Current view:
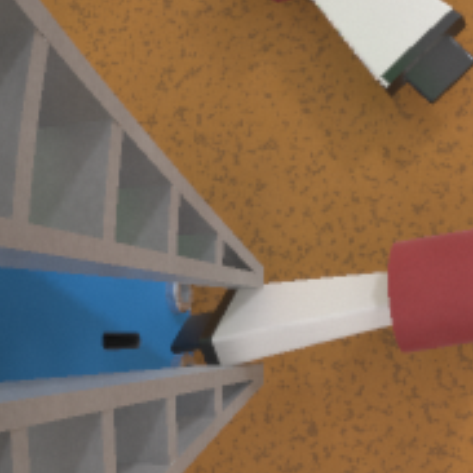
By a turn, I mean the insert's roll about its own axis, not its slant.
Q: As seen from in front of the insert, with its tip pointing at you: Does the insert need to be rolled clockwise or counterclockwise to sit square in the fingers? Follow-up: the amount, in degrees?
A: 30° counterclockwise
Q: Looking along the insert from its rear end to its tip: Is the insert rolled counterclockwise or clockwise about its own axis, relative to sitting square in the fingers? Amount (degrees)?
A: 30° counterclockwise
